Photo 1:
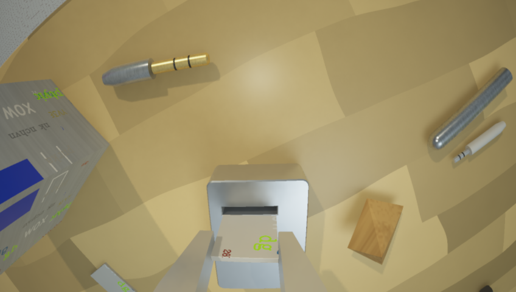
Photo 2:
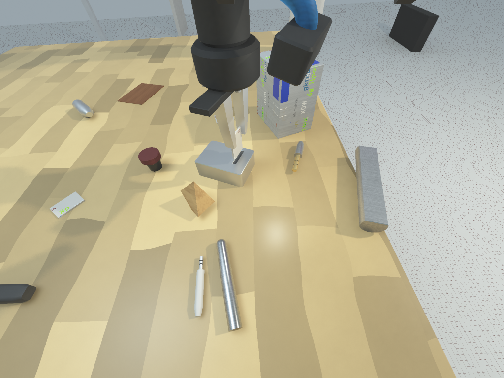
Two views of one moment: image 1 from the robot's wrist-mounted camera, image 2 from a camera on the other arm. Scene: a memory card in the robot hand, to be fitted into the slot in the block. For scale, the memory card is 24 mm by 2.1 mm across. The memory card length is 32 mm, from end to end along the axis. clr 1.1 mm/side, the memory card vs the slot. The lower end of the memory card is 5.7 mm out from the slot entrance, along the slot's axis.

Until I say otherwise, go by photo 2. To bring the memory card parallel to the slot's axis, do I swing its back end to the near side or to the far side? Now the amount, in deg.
1° to the near side
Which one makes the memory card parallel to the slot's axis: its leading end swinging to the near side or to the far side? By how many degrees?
1° to the far side
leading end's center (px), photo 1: (249, 217)
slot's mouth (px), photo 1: (249, 211)
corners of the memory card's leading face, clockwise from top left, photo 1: (223, 214), (276, 215), (276, 219), (223, 218)
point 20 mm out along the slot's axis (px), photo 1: (248, 233)
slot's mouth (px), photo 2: (238, 157)
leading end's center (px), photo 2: (237, 153)
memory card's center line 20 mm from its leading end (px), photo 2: (236, 140)
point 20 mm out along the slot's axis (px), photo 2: (236, 144)
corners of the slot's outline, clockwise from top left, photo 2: (241, 150), (244, 151), (235, 164), (232, 163)
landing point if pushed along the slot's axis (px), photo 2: (238, 157)
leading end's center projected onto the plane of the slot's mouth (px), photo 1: (250, 211)
